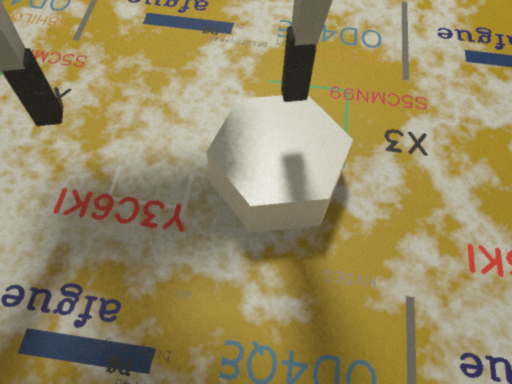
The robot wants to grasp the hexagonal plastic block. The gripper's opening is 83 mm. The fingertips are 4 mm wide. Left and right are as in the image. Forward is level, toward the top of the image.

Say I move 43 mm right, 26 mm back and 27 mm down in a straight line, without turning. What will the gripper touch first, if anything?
Nothing
